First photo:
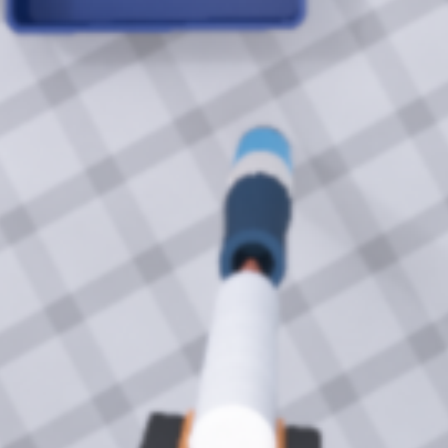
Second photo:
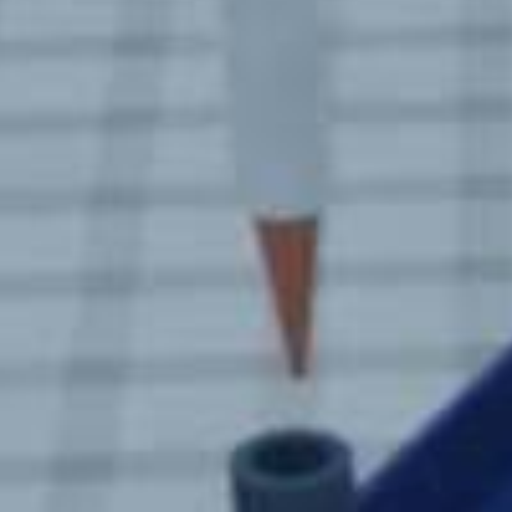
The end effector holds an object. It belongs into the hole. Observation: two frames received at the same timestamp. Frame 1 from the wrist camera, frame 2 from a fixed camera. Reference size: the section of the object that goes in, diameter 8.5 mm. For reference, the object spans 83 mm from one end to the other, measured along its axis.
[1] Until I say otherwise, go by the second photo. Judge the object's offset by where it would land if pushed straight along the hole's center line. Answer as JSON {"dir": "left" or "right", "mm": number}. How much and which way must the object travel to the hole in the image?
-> {"dir": "left", "mm": 1.7}
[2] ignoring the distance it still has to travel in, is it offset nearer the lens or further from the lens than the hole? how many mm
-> further from the lens, 2.4 mm
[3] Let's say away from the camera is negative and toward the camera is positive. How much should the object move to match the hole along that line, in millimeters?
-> +2.4 mm
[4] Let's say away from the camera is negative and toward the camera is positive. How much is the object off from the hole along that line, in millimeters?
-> -2.4 mm
